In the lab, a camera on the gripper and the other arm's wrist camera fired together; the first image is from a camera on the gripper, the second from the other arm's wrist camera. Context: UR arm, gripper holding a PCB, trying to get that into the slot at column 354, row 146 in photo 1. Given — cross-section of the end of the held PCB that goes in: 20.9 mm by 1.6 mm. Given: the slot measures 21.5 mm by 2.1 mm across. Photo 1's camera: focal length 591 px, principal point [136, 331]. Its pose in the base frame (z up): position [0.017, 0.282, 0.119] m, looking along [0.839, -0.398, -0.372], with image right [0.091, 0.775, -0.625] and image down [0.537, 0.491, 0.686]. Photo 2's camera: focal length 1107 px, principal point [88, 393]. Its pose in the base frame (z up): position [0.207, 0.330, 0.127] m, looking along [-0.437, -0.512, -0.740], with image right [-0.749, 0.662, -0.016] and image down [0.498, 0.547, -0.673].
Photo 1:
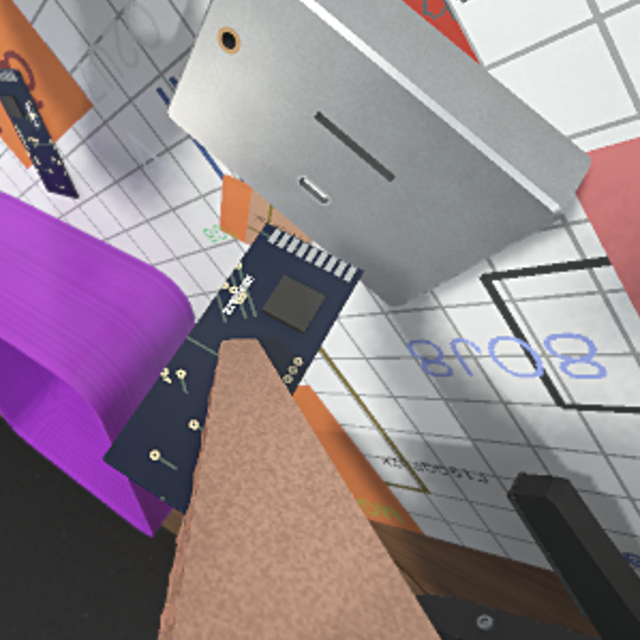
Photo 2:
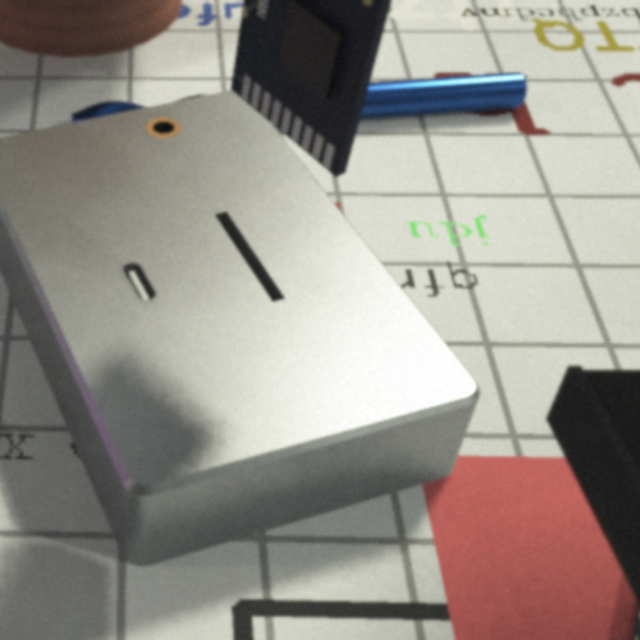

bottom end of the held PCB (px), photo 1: [313, 248]
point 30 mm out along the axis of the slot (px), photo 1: [278, 235]
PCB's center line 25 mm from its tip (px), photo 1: [252, 343]
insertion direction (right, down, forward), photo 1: [0.63, -0.69, 0.37]
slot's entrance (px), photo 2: [248, 254]
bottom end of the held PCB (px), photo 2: [285, 130]
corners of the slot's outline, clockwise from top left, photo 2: [214, 214], [226, 211], [286, 298], [272, 302]
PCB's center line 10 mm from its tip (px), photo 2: [299, 65]
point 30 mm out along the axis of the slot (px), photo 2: [269, 79]
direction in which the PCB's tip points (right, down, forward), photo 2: [-0.02, 0.61, 0.79]
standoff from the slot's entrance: 0.0266 m
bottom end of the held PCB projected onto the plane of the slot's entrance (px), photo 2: [264, 284]
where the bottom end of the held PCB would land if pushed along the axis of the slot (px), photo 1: [377, 169]

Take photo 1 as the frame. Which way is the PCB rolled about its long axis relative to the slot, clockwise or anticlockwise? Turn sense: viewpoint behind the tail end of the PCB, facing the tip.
anticlockwise

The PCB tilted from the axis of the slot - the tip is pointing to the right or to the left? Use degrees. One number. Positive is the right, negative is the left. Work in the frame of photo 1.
-5

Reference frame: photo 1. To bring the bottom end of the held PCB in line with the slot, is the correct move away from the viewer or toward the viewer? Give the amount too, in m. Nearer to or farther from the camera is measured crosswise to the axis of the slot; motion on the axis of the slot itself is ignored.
0.0010 m toward

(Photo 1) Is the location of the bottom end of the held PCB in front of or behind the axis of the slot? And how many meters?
0.0010 m behind

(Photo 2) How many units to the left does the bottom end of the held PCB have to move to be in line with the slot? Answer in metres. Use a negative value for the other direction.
0.0029

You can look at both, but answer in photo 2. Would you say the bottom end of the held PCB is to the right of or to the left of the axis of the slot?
right
